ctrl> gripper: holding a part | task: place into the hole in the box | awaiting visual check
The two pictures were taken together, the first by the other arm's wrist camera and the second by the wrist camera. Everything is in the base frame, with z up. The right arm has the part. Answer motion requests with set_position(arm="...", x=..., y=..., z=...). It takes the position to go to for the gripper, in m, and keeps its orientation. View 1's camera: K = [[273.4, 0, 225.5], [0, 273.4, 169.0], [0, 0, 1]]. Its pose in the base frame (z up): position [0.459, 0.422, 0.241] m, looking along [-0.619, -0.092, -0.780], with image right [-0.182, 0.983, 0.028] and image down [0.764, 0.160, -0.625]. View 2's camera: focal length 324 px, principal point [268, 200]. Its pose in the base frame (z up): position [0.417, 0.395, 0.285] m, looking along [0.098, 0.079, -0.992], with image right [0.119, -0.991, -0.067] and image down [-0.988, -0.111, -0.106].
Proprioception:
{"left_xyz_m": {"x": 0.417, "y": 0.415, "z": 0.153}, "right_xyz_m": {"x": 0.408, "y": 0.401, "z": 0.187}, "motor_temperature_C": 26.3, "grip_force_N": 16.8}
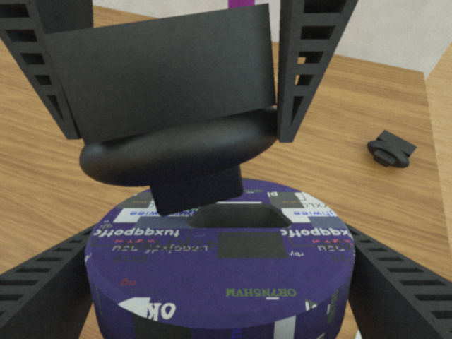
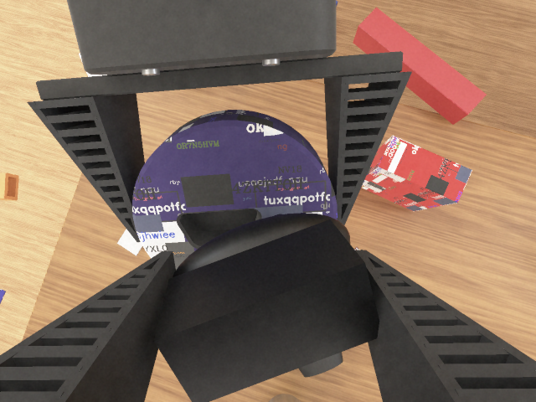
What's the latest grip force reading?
16.8 N

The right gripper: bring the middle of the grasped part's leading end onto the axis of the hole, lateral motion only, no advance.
set_position(arm="right", x=0.407, y=0.413, z=0.188)
